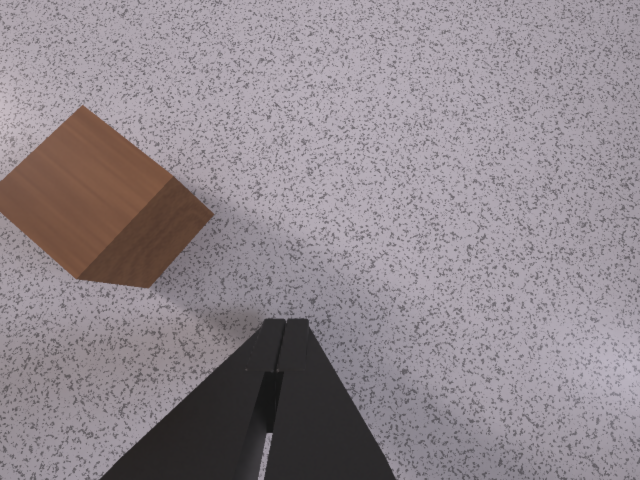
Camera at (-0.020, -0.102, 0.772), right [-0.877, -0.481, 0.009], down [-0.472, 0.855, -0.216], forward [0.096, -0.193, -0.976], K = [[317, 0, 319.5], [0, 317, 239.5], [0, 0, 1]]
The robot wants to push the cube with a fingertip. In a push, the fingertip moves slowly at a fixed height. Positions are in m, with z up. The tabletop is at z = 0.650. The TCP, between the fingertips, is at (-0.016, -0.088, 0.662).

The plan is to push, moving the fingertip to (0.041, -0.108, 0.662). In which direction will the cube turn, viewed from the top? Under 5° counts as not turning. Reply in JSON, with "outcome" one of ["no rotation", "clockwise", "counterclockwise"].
{"outcome": "counterclockwise"}

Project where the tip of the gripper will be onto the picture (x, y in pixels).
(179, 210)

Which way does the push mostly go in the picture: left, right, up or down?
up

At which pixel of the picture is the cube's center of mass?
(119, 207)

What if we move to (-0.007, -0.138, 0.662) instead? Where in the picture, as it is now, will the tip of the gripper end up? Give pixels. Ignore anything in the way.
(333, 204)
